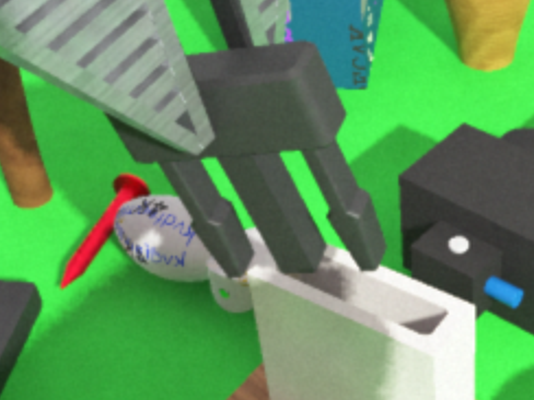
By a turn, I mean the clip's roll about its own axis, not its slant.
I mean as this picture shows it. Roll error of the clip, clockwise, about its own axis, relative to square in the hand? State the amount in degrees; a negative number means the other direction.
-17
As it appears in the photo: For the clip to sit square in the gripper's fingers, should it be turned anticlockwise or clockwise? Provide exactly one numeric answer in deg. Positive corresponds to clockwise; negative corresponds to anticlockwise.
17
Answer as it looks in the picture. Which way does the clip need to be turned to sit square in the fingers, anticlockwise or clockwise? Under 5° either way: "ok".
clockwise
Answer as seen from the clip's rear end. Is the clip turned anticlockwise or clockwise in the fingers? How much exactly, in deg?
17° anticlockwise
